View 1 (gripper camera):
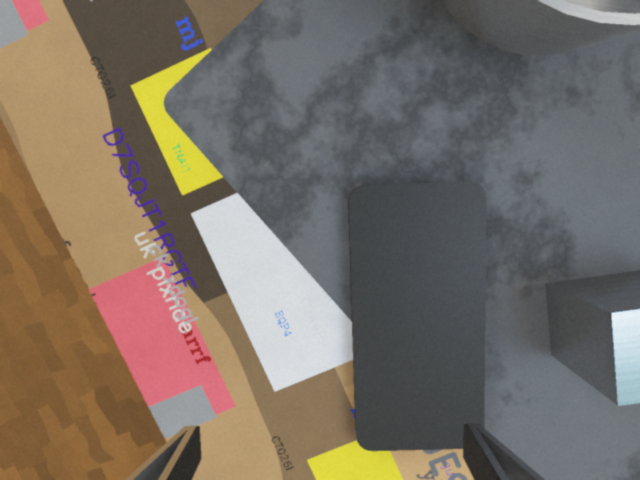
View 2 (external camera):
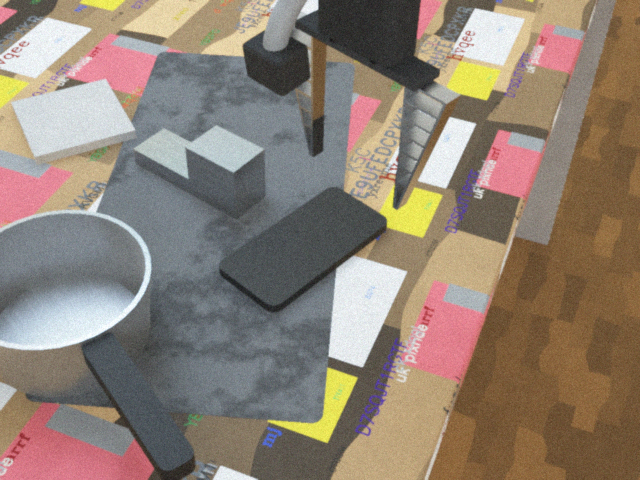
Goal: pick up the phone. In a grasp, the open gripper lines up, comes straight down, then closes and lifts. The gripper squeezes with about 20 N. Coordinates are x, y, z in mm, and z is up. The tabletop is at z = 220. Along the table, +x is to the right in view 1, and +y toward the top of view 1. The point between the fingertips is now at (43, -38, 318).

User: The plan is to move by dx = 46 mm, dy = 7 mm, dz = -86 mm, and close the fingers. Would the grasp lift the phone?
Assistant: No

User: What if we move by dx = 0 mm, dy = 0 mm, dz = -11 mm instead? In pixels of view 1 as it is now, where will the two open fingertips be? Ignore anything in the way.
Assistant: (211, 421) and (451, 419)

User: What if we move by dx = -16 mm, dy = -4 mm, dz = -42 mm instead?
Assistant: (193, 388) and (387, 386)

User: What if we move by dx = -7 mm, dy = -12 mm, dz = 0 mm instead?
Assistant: (178, 478) and (437, 477)

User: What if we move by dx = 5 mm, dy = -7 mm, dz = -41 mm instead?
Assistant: (244, 397) and (441, 395)

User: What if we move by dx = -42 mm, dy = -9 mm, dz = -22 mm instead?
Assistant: (99, 428) and (319, 426)

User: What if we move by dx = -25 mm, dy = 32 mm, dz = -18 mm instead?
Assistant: (136, 316) and (370, 313)

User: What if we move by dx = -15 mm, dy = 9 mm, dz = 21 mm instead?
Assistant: (112, 456) and (428, 454)

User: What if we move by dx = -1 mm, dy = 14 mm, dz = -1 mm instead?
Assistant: (195, 396) and (459, 394)
